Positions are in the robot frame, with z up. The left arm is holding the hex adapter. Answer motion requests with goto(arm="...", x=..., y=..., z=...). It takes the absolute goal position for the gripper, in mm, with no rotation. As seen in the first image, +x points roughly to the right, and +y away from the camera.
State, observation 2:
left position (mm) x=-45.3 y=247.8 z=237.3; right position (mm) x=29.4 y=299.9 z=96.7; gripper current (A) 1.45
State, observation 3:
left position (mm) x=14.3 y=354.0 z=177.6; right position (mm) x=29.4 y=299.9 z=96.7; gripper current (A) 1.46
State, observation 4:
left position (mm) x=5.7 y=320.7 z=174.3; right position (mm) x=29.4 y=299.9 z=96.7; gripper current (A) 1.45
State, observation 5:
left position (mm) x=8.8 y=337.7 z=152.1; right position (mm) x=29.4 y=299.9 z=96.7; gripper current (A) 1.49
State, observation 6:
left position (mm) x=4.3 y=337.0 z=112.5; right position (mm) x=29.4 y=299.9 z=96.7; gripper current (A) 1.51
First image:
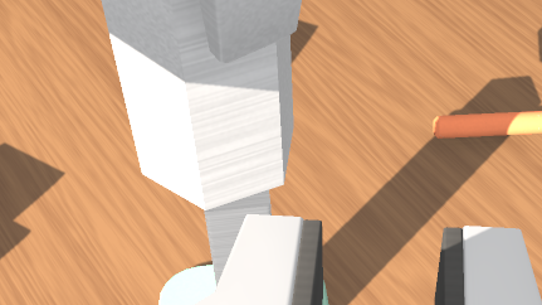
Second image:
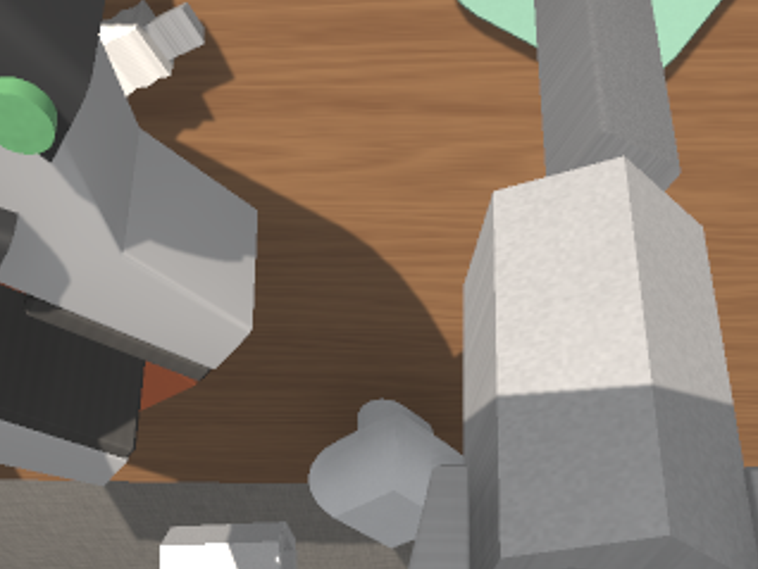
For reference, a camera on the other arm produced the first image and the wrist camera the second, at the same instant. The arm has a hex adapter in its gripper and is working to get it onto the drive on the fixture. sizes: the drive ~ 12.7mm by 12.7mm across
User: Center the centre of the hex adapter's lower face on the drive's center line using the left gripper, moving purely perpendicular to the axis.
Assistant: goto(arm="left", x=5.1, y=345.5, z=112.5)
